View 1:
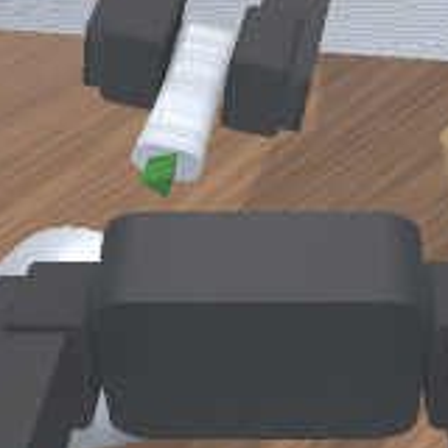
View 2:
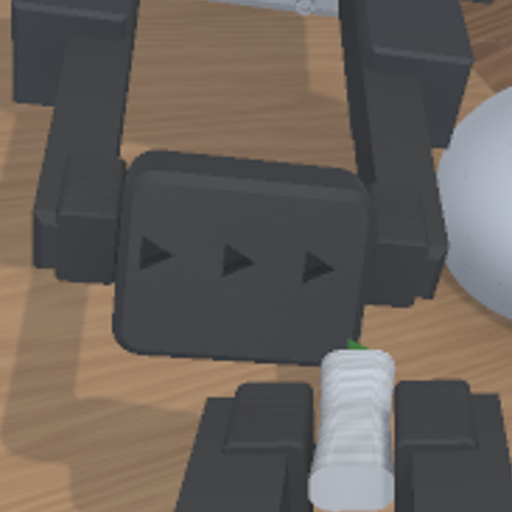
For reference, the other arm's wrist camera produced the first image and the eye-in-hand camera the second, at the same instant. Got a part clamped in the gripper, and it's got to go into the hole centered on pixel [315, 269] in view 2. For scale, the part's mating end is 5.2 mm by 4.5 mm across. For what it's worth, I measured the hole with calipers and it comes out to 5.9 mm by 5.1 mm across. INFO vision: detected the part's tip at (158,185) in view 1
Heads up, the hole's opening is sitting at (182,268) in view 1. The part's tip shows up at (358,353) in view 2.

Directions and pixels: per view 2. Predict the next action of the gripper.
Tilt the part's rear end 9 degrees to the right, pivoting on its tip. Twist it 9 degrees clockwise, as seen from its rear end. Move the part 2.7 mm to the left and 7.9 mm nearer to the camera. Then guide it straight in.
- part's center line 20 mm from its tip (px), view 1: (186,104)
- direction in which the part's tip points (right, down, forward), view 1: [-0.15, 0.64, -0.75]
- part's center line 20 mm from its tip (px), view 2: (355,417)
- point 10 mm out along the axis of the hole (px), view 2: (321,289)
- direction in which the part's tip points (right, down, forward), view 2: [-0.02, -0.37, 0.93]
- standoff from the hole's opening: 20.9 mm
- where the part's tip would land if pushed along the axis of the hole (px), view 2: (342,305)
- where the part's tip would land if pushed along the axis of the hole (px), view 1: (145,294)
